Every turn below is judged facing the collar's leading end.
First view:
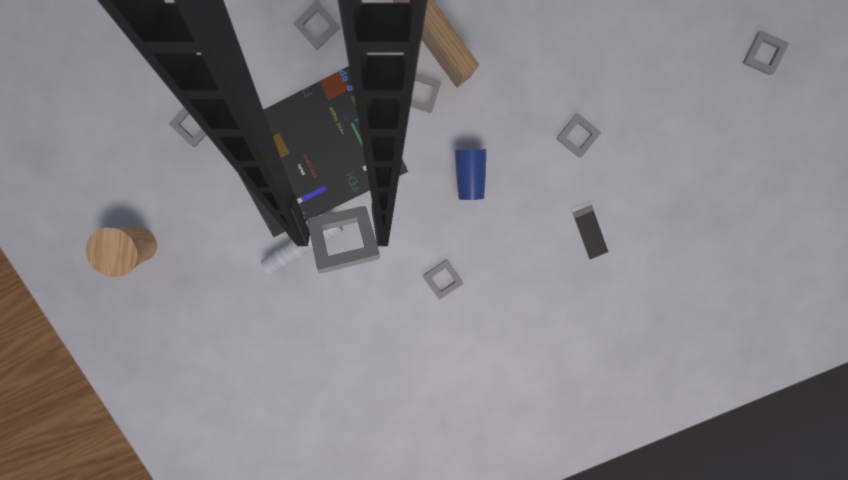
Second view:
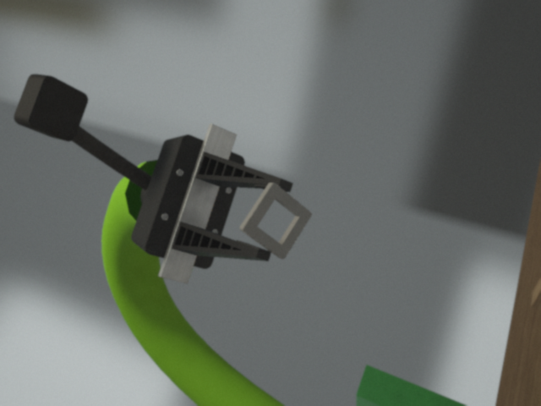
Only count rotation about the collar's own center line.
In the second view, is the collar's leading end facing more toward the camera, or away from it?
Toward

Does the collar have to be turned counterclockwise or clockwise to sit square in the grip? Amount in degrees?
17° counterclockwise
